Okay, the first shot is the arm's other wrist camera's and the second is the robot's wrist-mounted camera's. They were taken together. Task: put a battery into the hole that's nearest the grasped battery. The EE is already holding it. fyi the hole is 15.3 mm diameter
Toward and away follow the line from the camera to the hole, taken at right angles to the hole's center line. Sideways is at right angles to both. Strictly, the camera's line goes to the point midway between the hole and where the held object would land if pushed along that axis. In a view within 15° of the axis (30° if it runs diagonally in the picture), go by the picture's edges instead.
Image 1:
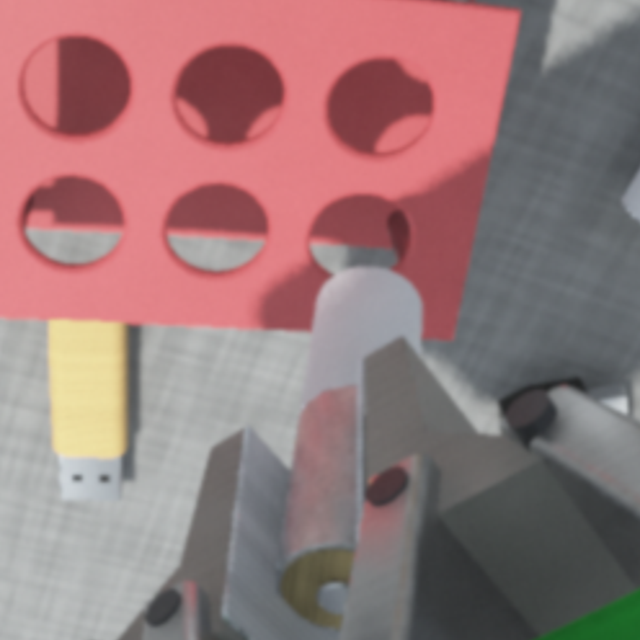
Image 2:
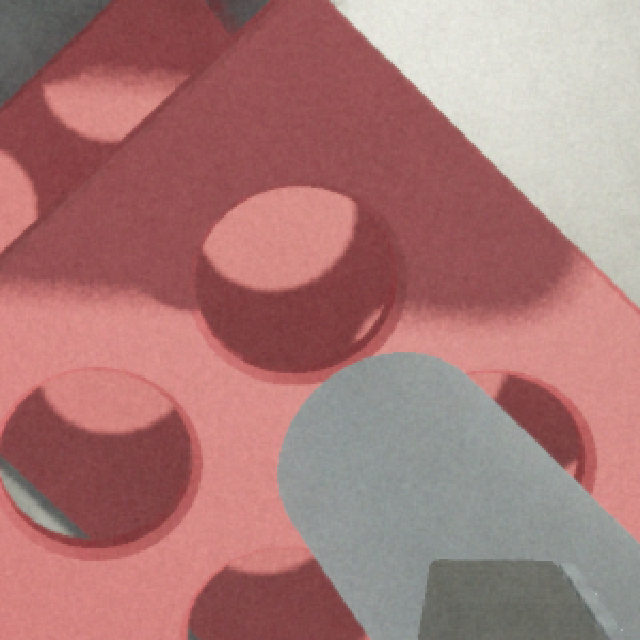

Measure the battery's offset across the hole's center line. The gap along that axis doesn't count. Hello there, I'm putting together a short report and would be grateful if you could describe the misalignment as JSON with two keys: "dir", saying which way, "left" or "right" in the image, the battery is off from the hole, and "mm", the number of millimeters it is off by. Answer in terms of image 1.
{"dir": "left", "mm": 1}
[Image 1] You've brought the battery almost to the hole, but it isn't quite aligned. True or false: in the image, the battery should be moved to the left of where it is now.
False
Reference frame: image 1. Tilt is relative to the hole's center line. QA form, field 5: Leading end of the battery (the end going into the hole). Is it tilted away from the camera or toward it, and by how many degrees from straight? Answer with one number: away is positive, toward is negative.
-3°
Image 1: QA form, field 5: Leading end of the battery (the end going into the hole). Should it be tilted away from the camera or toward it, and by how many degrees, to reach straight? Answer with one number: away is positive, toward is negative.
3°
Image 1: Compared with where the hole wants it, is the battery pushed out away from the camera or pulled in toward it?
Pulled in
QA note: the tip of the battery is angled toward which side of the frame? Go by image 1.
Right
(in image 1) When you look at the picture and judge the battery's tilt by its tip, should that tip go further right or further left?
The tip should go further left.
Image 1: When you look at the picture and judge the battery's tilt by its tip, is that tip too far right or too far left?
The tip is too far right.
